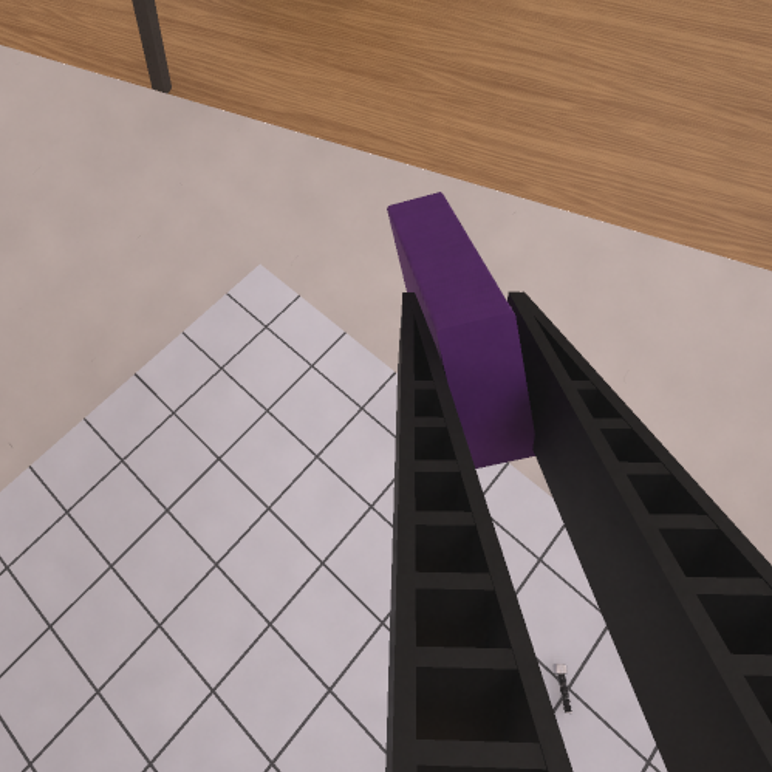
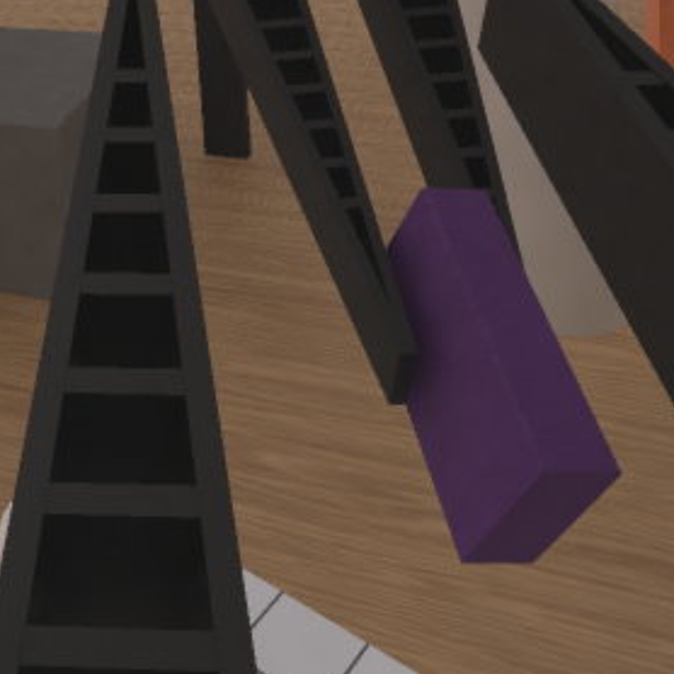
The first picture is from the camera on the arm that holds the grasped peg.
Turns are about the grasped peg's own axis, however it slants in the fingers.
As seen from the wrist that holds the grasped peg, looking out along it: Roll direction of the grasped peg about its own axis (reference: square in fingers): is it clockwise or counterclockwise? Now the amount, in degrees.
Counterclockwise, 15°

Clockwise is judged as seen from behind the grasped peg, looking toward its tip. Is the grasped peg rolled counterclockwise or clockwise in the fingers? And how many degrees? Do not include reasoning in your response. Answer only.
Counterclockwise, 15°

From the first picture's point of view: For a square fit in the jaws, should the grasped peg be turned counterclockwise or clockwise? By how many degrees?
Clockwise, 15°

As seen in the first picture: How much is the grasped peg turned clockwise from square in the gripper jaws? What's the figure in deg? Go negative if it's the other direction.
-15
